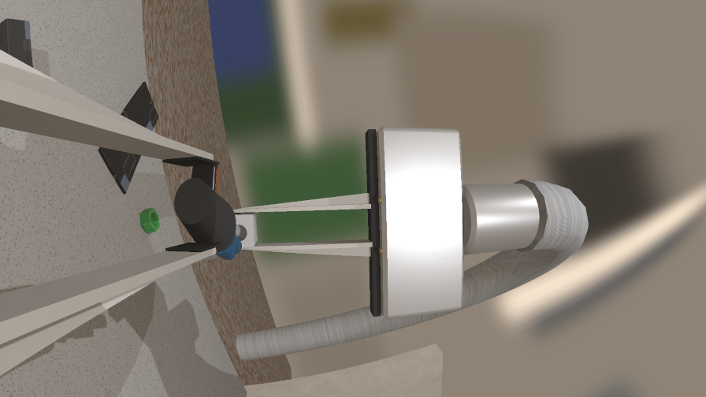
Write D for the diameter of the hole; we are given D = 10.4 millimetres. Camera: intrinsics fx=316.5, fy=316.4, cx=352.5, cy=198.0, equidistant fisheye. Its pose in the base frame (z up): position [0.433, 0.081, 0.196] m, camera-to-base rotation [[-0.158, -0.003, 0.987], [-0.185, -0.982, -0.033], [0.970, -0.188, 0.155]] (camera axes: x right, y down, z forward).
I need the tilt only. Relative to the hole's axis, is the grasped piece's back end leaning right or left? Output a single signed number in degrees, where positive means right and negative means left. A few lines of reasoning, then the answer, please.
Leading end at (233, 246)
50 mm back along its center line: (214, 225)
If it were straight, that would be at (217, 262)
The difference has a component of 2.7 px left
At about 2.2 px/mm, that's 2.7 / 2.2 = 1.2 mm
Its back end leans asin(1.2 / 50) = 1° that way, so its leading end points right
Final answer: -1
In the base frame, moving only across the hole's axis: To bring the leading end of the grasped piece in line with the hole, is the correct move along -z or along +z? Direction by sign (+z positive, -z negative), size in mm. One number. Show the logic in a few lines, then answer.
Move right ≈ 1.7 mm, along [0.07, -0.19, 0.98]
Move down in the image ≈ -6.6 mm, along [-0.01, -0.98, -0.19]
z: 1.7 × 0.98 + -6.6 × -0.19 = 2.9 mm
Final answer: 2.9
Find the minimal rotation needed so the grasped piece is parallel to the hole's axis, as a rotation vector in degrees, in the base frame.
[1, -2, 18]
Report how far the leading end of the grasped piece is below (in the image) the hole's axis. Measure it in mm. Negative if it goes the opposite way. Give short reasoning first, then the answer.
Leading end at (233, 246), hole at (238, 233)
Gap along the axis ≈ 12.1 mm
Pushed straight in, it lands at (236, 243)
Its miss has a component of 10.6 px down in the image
Scale that way ≈ 1.6 px/mm
Offset = 10.6 / 1.6 = 6.6 mm
Final answer: 6.6
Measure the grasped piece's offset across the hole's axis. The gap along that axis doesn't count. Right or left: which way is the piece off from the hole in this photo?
It's off to the left.
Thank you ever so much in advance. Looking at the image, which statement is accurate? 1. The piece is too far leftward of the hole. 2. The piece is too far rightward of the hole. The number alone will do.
1
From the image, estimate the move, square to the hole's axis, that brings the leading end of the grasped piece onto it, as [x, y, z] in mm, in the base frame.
[0.2, 6.2, 3.0]
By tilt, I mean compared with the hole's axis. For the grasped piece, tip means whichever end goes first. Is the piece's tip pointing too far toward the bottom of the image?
Yes
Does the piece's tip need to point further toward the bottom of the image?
No
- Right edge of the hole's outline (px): (247, 233)
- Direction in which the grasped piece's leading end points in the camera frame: [-0.19, 0.32, 0.93]
